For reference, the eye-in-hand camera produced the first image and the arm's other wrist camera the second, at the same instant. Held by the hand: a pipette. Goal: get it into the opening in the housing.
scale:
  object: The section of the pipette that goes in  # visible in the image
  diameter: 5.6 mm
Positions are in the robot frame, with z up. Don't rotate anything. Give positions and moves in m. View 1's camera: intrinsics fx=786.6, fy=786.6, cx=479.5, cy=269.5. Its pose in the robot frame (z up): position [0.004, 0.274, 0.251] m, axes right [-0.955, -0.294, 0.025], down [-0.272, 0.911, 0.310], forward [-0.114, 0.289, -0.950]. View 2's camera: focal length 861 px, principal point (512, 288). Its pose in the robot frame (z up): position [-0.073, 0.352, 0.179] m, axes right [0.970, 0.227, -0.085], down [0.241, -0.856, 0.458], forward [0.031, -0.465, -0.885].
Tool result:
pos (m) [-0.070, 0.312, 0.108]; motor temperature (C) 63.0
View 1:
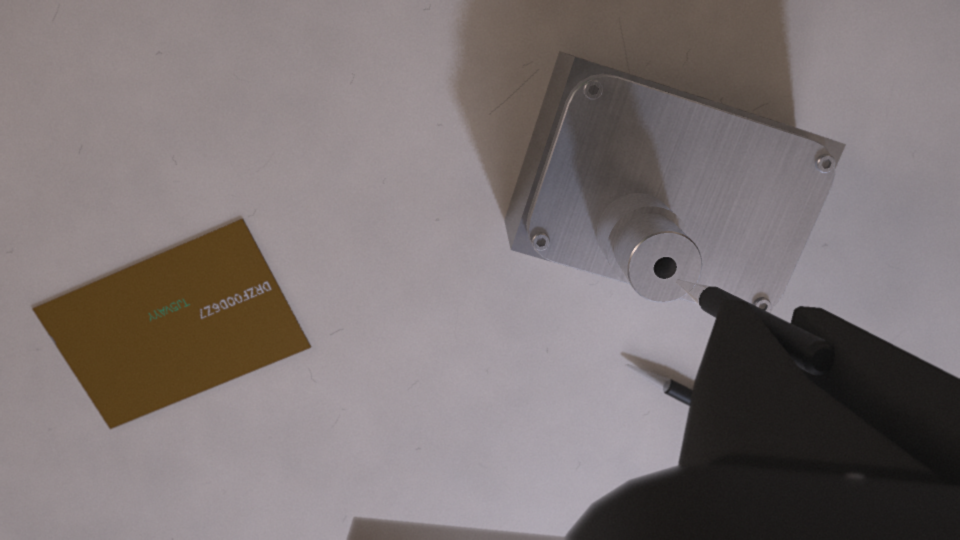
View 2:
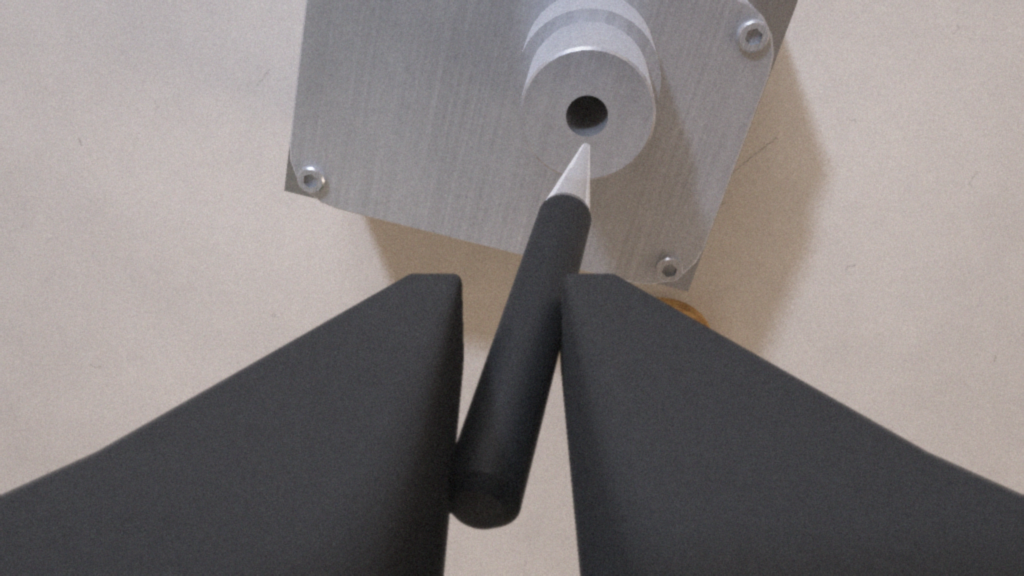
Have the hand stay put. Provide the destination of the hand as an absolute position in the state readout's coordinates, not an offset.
[-0.070, 0.312, 0.108]
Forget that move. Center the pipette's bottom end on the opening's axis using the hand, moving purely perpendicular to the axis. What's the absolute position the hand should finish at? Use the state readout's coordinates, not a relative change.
[-0.070, 0.313, 0.108]
